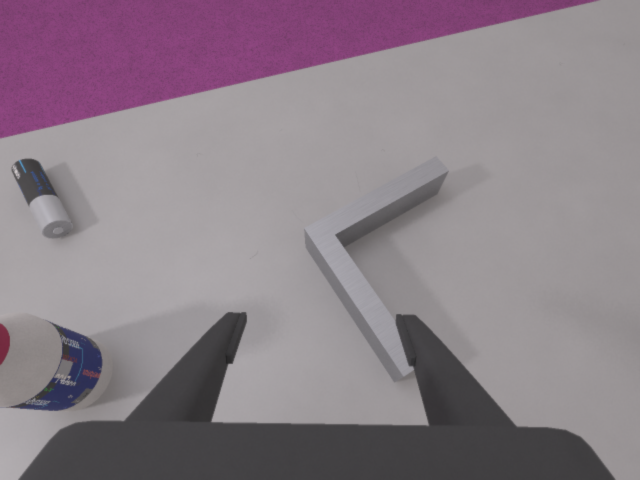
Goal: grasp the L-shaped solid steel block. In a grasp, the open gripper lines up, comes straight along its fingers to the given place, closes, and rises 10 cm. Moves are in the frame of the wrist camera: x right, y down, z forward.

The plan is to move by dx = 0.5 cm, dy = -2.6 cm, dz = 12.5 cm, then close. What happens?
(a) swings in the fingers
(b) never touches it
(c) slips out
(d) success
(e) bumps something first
c

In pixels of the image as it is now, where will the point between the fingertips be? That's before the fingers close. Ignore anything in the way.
(327, 246)

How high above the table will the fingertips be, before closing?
3.2 cm

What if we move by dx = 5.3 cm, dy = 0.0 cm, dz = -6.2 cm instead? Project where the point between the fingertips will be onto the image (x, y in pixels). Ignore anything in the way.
(550, 368)

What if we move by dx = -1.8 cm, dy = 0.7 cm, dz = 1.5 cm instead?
(279, 327)

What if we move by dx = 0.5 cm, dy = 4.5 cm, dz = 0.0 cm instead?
(334, 433)

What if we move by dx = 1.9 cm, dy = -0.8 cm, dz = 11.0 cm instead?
(350, 272)

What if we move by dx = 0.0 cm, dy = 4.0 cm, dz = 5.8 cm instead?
(320, 373)

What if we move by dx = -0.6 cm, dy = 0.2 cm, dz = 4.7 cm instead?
(309, 302)

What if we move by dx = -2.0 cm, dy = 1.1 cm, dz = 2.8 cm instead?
(275, 330)

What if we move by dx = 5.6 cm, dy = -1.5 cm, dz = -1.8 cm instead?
(486, 283)
